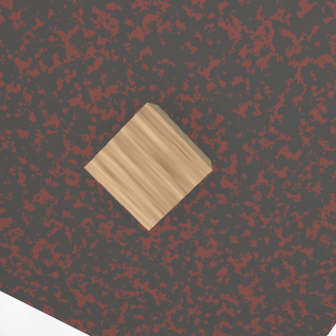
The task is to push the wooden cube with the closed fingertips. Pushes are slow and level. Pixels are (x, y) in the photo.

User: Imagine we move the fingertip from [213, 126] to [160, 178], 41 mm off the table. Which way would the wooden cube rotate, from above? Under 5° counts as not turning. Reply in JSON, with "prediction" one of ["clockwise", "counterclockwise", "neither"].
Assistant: {"prediction": "clockwise"}
